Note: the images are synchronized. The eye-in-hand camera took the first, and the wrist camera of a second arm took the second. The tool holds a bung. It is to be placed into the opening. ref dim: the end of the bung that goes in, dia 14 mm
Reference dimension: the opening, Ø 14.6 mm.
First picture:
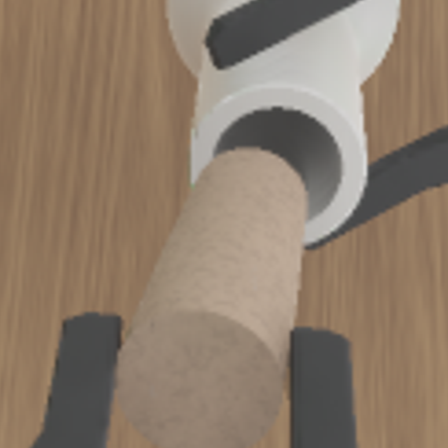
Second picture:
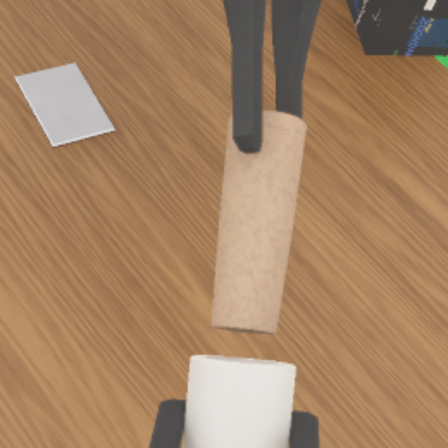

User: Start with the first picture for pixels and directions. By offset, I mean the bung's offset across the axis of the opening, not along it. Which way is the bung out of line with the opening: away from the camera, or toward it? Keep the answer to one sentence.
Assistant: It is out of line away from the camera.

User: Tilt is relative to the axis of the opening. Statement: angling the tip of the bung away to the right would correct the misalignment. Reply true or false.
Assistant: false

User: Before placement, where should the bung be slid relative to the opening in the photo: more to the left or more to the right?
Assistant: It should be slid more to the right.
